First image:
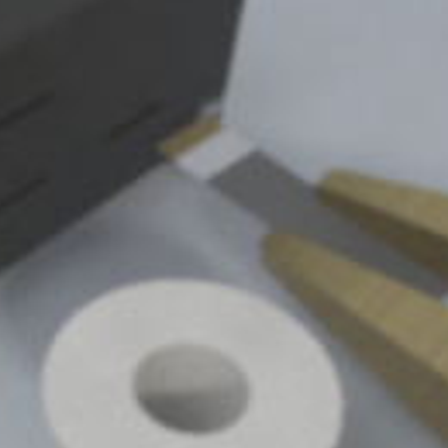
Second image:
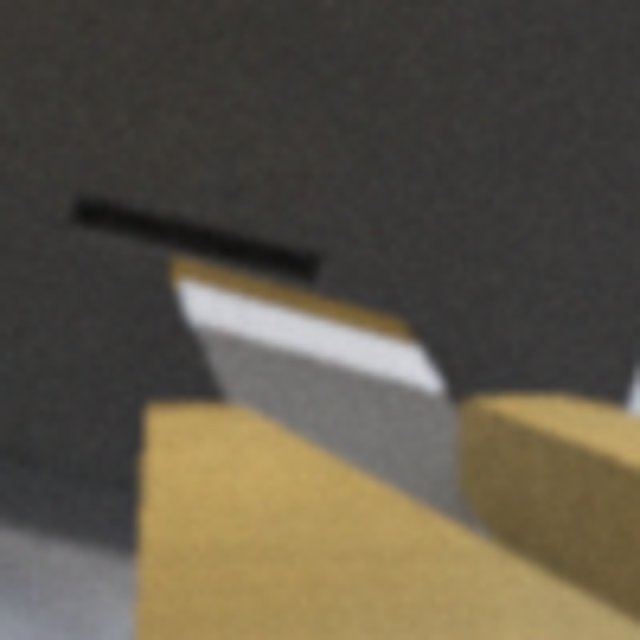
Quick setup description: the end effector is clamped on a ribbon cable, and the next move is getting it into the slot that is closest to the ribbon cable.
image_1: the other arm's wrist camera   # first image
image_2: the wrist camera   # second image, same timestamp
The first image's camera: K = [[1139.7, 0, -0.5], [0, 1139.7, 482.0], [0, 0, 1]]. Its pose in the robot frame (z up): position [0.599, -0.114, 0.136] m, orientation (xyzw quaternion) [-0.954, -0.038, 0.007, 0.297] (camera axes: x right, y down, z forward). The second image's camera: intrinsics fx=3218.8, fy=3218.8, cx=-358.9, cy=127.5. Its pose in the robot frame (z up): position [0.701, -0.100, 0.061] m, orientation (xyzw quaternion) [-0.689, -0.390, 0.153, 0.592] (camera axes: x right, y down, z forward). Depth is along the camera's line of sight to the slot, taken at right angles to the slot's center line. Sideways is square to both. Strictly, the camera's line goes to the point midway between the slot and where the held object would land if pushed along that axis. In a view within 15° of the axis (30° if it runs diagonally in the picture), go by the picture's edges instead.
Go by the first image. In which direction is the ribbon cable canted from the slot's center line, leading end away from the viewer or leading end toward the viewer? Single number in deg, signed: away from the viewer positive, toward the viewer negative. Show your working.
Leading end at (182, 131)
30 mm back along its center line: (334, 234)
If it were straight, that would be at (338, 230)
The difference has a component of 1.1 px toward the viewer
At about 2.18 px/mm, that's 1.1 / 2.18 = 0.5 mm
Its back end leans asin(0.5 / 30) = 1° that way, so its leading end points away from the viewer
Final answer: +1
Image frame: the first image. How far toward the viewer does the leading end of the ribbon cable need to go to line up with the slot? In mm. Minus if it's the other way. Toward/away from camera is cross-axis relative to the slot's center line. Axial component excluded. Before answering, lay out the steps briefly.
The first image: leading end at (182, 131), slot at (135, 121)
The second image: leading end at (284, 293), slot at (199, 243)
Let g be the gap along the axis, d the offset away from the first image's camera, and s the offset downward in the first image
s ≈ -2.4 mm
In the first image it looks 7.0 mm out along the axis: 0.87 g + 0.49 d = 7.0
In the second image it looks 4.2 mm out along the axis: 0.34 g + 0.94 d + 0.02 s = 4.2
Solving: g = 6.9 mm, d = 2.0 mm
Final answer: +2.0
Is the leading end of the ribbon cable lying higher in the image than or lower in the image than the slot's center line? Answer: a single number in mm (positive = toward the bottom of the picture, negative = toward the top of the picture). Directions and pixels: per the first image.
-2.4
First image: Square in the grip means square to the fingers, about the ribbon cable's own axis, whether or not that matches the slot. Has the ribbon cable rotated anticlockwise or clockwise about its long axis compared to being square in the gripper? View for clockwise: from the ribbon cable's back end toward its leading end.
clockwise
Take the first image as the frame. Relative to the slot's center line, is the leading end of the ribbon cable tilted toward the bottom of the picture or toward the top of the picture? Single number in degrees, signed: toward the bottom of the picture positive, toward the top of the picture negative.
-2
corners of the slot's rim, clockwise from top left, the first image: (107, 136), (164, 99), (163, 107), (106, 144)
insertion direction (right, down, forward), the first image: [-0.69, -0.60, 0.41]
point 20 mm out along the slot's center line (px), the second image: (273, 373)
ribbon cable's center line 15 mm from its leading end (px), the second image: (338, 397)
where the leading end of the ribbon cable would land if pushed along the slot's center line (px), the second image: (258, 251)
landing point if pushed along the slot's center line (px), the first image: (149, 111)
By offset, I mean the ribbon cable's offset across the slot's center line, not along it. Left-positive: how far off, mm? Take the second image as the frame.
-2.4 mm
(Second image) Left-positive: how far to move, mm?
2.4 mm
